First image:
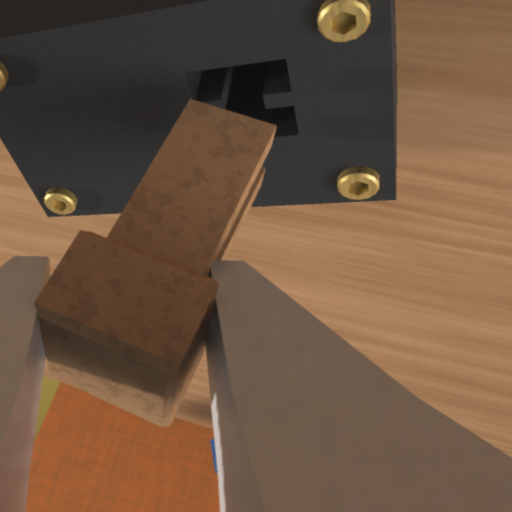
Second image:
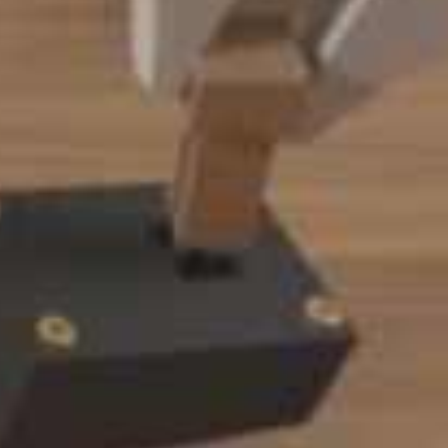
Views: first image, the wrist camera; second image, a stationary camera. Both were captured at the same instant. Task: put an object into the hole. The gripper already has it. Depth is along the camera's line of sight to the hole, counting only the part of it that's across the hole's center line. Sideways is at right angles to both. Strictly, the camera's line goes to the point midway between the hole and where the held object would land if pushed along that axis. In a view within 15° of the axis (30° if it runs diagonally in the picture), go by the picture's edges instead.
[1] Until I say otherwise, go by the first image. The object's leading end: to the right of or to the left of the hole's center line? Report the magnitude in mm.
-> Left, 1.2 mm
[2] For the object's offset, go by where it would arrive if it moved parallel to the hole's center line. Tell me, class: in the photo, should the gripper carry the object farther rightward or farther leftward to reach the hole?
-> It should carry it farther rightward.
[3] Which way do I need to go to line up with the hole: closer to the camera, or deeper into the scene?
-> Closer to the camera.
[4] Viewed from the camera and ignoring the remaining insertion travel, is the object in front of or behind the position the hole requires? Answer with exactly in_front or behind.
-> behind
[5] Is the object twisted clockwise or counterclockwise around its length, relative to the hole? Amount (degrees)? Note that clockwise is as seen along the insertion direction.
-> Clockwise, 19°
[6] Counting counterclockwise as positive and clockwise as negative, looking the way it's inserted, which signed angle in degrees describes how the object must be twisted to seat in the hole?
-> 19°
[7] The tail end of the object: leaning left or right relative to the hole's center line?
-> Left
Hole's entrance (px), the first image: [243, 104]
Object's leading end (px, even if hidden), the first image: [228, 141]
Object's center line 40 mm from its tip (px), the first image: [111, 358]
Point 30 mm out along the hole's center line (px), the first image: [215, 261]
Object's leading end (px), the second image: [207, 226]
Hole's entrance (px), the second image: [198, 250]
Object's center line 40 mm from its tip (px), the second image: [244, 56]
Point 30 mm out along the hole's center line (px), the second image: [263, 129]
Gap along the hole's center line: 7.0 mm
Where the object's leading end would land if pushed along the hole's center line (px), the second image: [193, 254]
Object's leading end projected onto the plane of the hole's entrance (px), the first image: [234, 109]
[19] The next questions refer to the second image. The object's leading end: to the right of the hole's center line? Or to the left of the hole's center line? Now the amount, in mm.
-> Left, 0.5 mm
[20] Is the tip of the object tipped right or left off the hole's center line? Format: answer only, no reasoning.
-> Right
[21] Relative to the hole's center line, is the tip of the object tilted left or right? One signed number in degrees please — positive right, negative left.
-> 11
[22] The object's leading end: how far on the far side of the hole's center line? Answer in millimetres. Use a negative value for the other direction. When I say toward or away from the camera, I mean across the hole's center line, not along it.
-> -1.6
